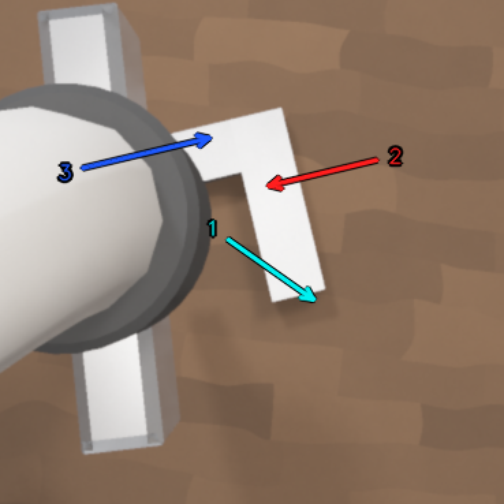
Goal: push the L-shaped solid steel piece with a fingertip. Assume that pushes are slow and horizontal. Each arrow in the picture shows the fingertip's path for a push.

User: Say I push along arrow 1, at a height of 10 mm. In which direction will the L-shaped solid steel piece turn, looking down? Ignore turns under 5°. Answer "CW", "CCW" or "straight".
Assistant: CCW
